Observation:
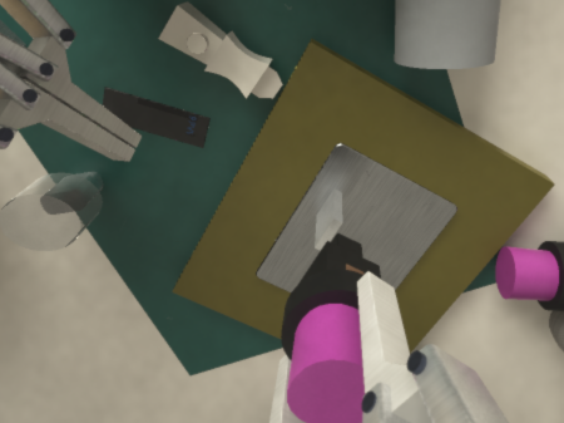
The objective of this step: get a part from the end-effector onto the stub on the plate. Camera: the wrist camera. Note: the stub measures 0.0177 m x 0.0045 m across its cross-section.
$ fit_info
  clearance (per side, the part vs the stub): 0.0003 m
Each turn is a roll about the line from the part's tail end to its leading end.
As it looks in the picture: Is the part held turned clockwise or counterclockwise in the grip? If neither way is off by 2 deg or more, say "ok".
Counterclockwise
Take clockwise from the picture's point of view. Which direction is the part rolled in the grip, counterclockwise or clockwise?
Counterclockwise
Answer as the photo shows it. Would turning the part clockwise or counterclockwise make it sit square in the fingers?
Clockwise
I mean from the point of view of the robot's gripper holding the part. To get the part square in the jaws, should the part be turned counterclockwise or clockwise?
Clockwise
